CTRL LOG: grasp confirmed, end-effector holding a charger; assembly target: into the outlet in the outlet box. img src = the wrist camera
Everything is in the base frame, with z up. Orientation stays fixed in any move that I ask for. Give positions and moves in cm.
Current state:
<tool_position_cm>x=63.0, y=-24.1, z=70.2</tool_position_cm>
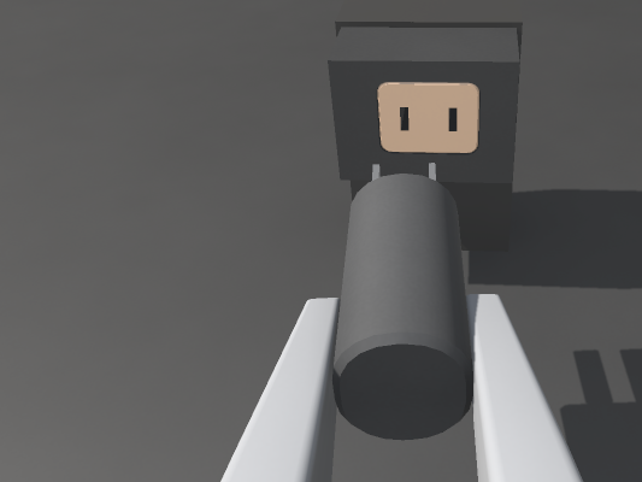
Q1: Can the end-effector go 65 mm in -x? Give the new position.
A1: x=56.5, y=-24.1, z=70.2
